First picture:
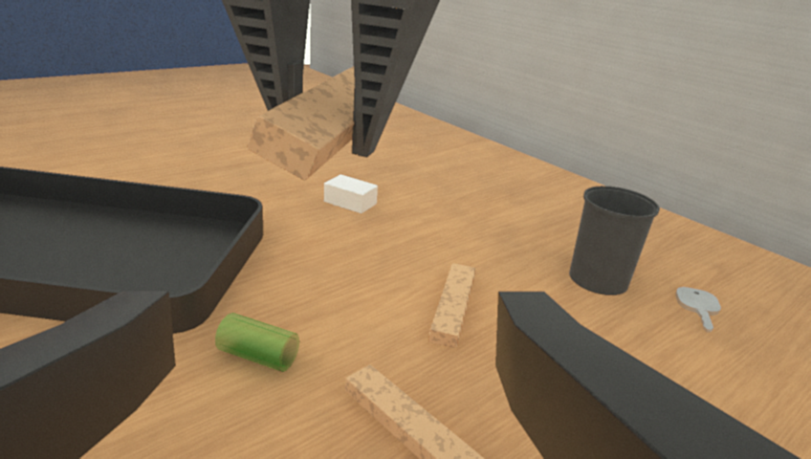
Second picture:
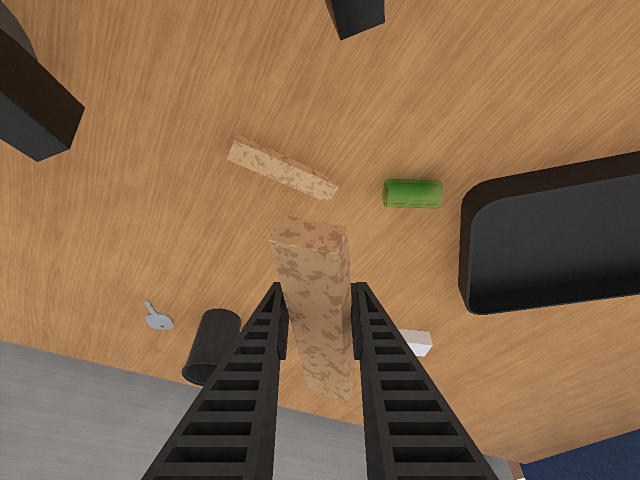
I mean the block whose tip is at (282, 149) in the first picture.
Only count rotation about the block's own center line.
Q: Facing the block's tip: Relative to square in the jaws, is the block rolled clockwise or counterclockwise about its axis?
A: clockwise
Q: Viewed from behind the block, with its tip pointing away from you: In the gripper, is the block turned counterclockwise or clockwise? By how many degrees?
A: 21° counterclockwise
